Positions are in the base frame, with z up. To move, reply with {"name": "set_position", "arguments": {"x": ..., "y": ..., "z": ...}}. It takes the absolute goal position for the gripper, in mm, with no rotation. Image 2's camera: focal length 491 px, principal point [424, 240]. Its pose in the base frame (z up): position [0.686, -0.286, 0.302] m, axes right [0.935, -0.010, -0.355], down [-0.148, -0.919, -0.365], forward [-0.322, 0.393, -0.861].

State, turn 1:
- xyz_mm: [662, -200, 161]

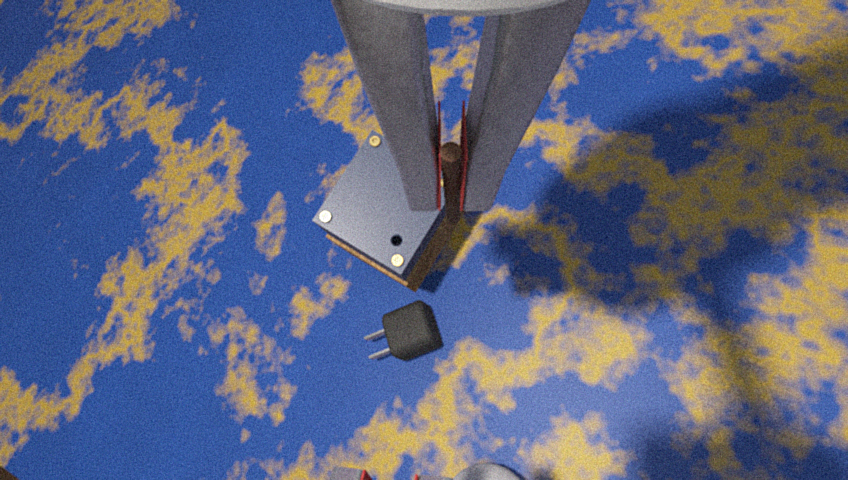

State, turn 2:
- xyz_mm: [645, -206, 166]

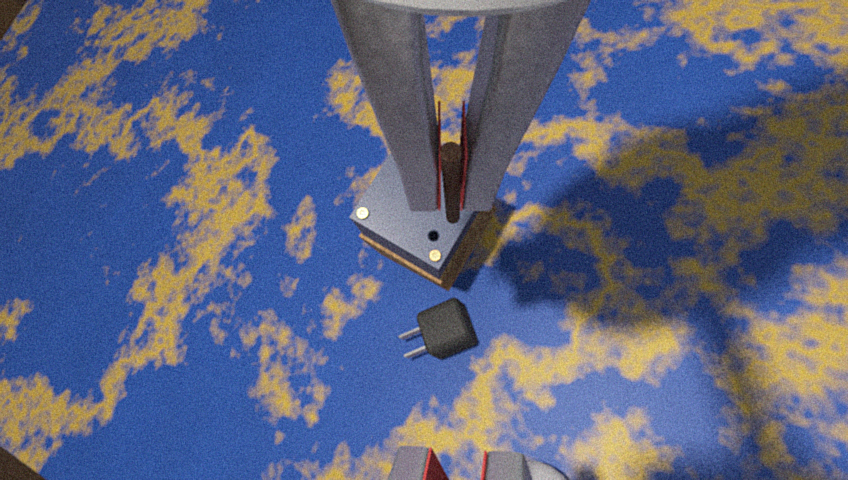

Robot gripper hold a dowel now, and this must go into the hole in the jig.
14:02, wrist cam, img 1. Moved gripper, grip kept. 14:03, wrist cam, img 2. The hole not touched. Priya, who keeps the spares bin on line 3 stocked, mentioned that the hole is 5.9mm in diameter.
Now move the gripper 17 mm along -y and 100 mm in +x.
{"name": "set_position", "arguments": {"x": 745, "y": -223, "z": 166}}
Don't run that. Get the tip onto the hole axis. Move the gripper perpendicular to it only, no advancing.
{"name": "set_position", "arguments": {"x": 637, "y": -200, "z": 170}}
